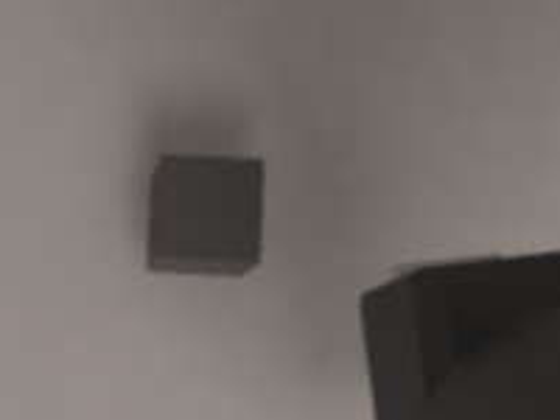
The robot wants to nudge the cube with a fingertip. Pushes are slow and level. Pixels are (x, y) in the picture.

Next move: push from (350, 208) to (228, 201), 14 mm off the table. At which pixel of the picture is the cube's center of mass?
(203, 218)

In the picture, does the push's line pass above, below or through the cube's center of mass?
Above it

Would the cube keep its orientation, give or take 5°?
No.
